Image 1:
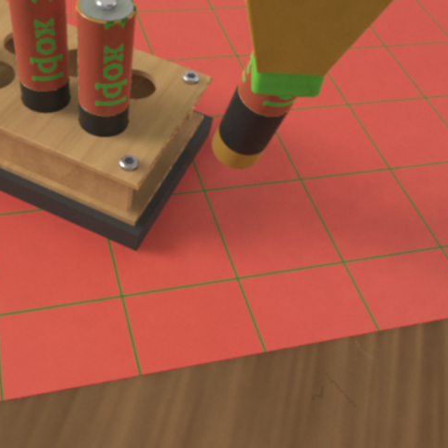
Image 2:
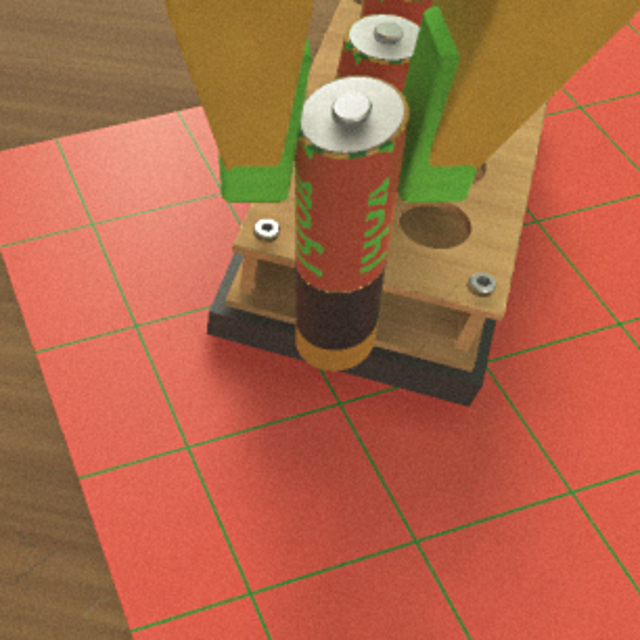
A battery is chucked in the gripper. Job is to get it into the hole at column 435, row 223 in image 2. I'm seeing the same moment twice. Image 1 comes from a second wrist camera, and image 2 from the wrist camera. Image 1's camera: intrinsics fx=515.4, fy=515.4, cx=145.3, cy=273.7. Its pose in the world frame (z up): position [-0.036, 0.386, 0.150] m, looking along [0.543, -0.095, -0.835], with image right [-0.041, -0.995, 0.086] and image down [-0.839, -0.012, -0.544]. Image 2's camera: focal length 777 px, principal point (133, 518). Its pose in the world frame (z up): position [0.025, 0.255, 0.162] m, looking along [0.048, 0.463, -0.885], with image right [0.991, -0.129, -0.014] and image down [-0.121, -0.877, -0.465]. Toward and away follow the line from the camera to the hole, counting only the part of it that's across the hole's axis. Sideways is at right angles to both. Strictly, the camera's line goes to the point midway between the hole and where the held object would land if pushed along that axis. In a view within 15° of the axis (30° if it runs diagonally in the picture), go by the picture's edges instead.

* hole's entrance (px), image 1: (133, 83)
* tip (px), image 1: (235, 148)
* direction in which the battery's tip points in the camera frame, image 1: [-0.16, 0.37, 0.91]
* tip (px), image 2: (334, 339)
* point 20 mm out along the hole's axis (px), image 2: (470, 136)
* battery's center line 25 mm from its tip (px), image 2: (341, 247)
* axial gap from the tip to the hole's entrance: 1 mm
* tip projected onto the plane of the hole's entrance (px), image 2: (333, 344)
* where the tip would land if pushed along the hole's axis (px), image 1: (234, 152)
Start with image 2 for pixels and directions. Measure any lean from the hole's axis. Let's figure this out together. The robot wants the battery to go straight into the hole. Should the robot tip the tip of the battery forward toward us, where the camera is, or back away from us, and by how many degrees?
Forward toward us, 9 degrees.
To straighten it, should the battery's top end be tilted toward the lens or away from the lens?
Away from the lens, 9 degrees.
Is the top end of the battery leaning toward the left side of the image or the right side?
Left side
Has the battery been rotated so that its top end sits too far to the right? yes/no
no
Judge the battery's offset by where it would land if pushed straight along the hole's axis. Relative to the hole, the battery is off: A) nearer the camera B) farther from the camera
A
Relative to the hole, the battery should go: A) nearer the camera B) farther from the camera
B
